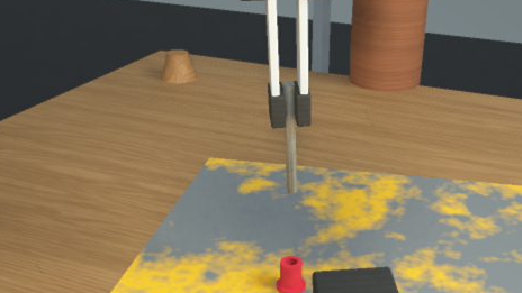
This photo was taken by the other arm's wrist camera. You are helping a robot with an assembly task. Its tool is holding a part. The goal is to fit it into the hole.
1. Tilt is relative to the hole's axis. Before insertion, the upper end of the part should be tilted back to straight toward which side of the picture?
Right
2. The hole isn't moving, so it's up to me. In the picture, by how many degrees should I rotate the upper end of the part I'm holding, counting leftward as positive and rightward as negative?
-1.8°
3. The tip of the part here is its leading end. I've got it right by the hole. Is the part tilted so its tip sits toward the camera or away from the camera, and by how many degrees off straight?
Tip away from the camera, 5.4°
